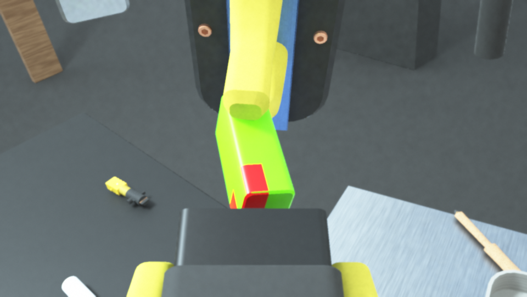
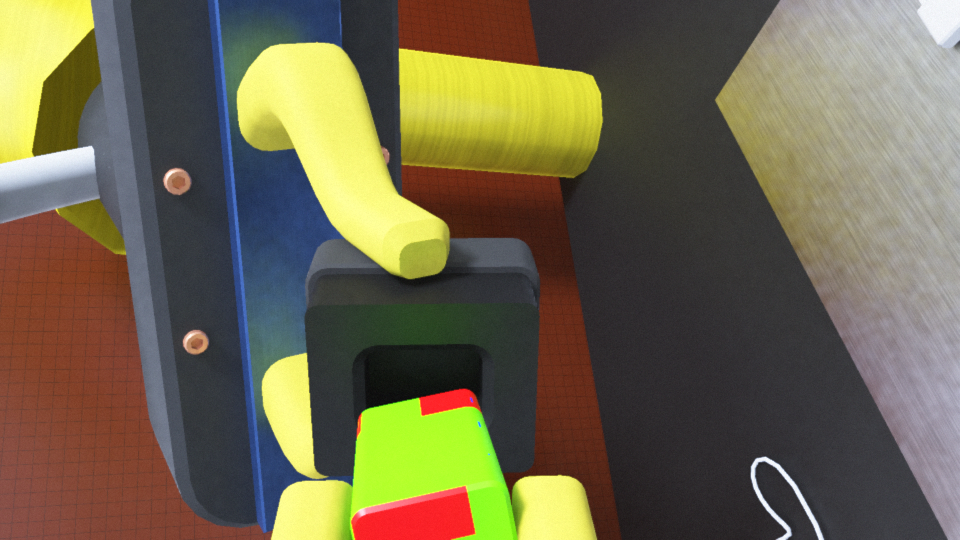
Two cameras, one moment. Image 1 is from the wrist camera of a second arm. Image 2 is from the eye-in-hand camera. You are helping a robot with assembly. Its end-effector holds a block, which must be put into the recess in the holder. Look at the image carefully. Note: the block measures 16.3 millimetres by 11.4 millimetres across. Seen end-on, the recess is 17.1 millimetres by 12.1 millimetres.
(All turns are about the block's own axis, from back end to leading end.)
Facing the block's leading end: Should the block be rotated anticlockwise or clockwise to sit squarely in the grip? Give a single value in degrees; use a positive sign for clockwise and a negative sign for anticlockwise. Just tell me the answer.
-10.5

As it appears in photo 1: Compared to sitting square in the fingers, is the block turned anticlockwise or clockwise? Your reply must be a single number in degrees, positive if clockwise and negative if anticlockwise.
10.5

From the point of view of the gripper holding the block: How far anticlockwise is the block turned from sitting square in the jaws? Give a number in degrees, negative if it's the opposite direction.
10.5

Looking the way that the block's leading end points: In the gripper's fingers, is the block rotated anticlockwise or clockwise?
Anticlockwise
